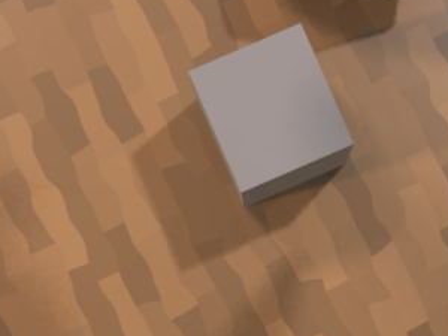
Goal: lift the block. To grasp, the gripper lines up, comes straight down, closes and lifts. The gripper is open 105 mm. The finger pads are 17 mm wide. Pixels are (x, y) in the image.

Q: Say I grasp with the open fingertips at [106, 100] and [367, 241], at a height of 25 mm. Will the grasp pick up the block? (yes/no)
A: no
